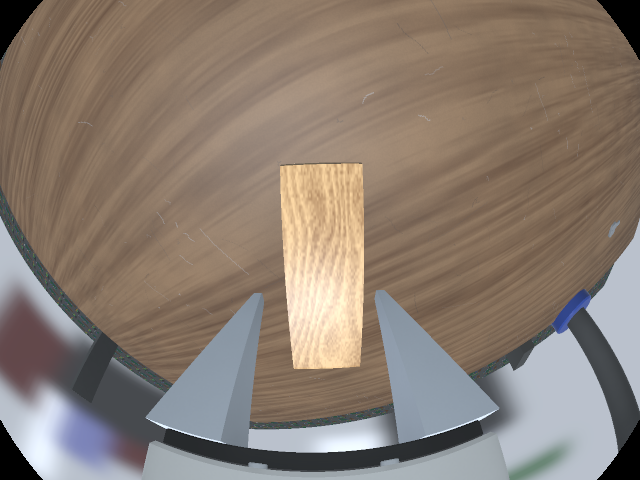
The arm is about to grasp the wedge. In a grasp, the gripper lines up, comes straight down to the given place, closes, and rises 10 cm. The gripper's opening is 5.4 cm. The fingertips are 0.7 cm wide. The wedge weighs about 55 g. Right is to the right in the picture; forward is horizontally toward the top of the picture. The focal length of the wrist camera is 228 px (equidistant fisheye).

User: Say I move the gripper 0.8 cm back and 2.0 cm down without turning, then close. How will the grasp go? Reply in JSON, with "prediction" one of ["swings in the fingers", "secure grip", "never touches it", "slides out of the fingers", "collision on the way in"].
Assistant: {"prediction": "secure grip"}

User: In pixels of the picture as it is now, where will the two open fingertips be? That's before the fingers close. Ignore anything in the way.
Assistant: (271, 281) and (366, 279)

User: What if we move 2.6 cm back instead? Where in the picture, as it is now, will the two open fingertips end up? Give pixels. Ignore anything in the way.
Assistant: (270, 328) and (367, 325)

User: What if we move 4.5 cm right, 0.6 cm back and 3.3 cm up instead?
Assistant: (365, 364) and (475, 344)

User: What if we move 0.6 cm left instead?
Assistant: (251, 296) and (363, 294)

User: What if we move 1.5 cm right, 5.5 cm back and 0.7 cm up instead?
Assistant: (301, 363) and (385, 358)

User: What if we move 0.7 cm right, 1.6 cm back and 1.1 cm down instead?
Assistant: (283, 302) and (379, 299)

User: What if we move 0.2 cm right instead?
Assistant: (267, 296) and (379, 293)
